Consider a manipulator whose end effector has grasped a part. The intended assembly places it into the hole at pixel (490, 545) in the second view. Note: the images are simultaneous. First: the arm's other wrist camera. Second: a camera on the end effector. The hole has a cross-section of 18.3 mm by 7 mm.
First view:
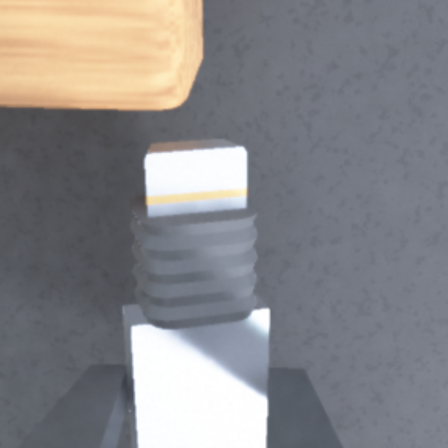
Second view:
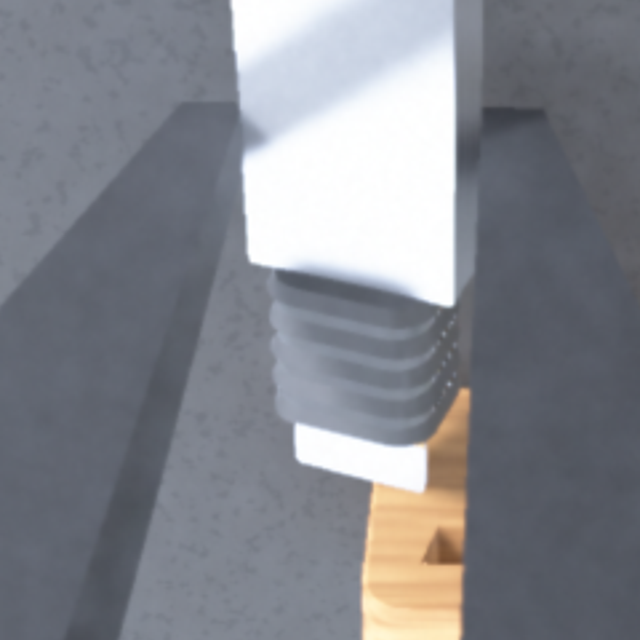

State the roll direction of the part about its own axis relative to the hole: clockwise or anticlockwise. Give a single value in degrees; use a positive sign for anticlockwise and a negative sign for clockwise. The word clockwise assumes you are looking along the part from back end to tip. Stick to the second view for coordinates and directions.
-19
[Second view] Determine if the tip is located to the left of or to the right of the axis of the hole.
left
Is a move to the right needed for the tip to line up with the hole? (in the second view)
yes
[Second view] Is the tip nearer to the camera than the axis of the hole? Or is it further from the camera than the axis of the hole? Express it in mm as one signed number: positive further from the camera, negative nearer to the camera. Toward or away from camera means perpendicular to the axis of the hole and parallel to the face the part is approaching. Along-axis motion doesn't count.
5.4
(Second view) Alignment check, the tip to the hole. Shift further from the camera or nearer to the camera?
nearer
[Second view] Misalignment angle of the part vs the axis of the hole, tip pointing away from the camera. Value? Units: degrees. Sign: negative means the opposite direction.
0
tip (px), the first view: [191, 145]
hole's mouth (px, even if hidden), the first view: [91, 91]
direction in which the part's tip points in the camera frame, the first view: [0.02, -0.88, -0.47]
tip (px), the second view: [370, 460]
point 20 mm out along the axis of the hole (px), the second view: [492, 427]
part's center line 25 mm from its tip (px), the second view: [366, 305]
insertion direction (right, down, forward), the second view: [-0.02, 0.88, 0.47]
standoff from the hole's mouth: 10.1 mm
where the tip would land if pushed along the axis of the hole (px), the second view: [371, 519]
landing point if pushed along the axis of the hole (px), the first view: [190, 87]
